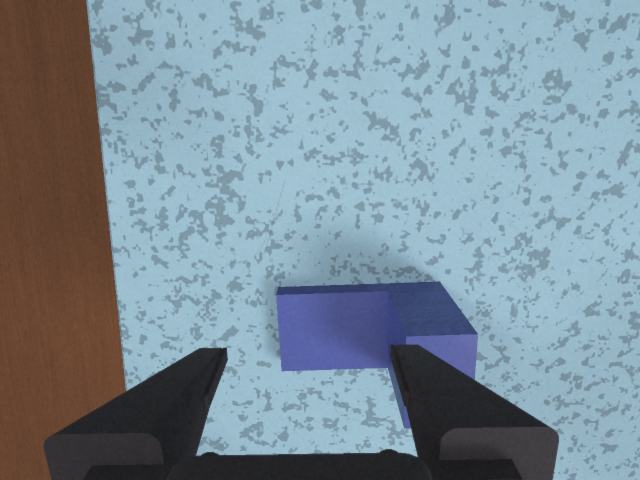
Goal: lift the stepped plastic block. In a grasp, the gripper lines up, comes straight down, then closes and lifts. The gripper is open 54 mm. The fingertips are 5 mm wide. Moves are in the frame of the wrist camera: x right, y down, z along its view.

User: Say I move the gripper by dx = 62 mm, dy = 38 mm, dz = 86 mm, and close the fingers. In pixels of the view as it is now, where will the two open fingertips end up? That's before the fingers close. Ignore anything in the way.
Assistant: (377, 381) and (478, 379)

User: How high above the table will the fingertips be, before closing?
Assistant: 48 mm

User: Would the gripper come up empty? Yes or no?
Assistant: No

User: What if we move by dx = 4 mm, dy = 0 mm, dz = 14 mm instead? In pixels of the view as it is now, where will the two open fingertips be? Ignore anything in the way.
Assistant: (248, 343) and (395, 340)

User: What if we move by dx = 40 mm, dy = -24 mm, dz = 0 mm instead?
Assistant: (348, 280) and (510, 277)
